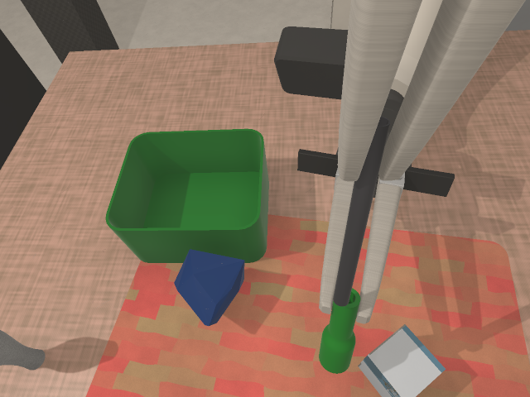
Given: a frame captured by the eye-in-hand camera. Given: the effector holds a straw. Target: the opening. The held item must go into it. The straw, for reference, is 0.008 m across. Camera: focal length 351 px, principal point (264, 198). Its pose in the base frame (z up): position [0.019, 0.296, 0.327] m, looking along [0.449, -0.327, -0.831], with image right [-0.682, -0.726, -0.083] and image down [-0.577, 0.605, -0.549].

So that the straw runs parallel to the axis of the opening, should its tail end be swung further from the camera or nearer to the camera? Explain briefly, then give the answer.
Tip at (340, 299)
50 mm back along its center line: (355, 229)
If it were straight, that would be at (355, 226)
The difference has a component of 2.4 px nearer to the camera
At about 1.56 px/mm, that's 2.4 / 1.56 = 1.5 mm
Its tail end leans asin(1.5 / 50) = 2° that way, so its tip points further from the camera
So: Further
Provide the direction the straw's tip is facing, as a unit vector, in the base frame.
[-0.17, 0.25, -0.95]
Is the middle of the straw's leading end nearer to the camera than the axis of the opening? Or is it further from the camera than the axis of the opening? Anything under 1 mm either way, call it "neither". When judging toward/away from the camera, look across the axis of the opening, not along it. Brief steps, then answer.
Tip at (340, 299), opening at (347, 296)
Gap along the axis ≈ 5.4 mm
Pushed straight in, it lands at (339, 306)
Its miss has a component of 10.9 px nearer to the camera
Scale that way ≈ 1.55 px/mm
Offset = 10.9 / 1.55 = 7.0 mm
So: Nearer
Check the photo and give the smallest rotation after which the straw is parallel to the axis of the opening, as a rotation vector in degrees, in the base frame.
[1, 1, 0]
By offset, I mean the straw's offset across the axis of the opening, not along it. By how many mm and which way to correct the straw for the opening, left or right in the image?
2.8 mm right
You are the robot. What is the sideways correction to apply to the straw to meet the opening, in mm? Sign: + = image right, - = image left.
+2.8 mm
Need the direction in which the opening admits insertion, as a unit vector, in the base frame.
[-0.19, 0.27, -0.94]
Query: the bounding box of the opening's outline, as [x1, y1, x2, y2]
[339, 290, 355, 303]
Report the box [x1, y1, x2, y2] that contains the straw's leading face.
[333, 293, 348, 306]
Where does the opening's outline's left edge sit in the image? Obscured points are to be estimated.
(339, 294)
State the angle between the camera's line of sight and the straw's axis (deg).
36 deg
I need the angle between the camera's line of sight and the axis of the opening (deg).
38 deg
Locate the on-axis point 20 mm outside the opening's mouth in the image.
(352, 271)
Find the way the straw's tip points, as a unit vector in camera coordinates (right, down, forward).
[0.02, 0.77, 0.63]
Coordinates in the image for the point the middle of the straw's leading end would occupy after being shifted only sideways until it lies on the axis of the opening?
(348, 290)
